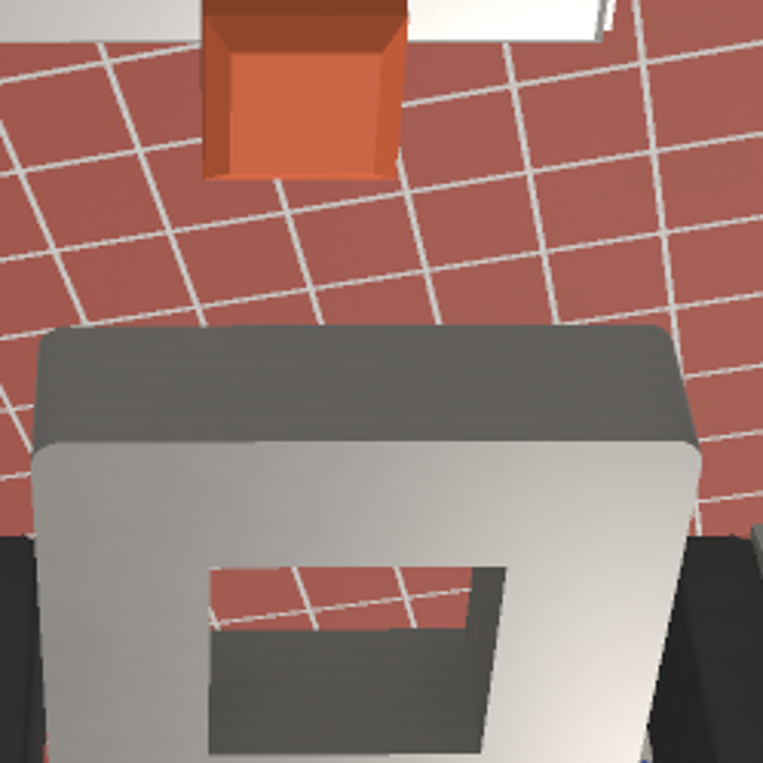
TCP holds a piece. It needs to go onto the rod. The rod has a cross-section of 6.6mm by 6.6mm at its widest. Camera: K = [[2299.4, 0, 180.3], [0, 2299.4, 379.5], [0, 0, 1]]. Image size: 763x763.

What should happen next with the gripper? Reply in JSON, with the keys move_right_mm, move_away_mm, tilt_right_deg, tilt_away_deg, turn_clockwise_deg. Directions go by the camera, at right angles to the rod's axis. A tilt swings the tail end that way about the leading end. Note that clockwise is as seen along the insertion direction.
{"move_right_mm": -0.2, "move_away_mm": -0.1, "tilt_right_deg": 0, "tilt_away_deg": 0, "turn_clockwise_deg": 0}

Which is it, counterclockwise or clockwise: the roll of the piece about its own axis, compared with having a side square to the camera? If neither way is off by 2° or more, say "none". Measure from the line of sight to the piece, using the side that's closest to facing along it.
clockwise
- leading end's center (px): (341, 539)
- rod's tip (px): (304, 115)
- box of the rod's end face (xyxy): [229, 53, 381, 174]
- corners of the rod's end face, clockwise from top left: (231, 53), (381, 53), (373, 173), (229, 174)
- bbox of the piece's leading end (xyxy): [36, 316, 675, 727]
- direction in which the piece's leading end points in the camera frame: [-0.01, -0.67, 0.74]

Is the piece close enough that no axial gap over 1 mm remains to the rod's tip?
no
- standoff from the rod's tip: 19 mm
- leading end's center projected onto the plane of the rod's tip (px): (310, 116)
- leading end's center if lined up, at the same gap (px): (334, 537)
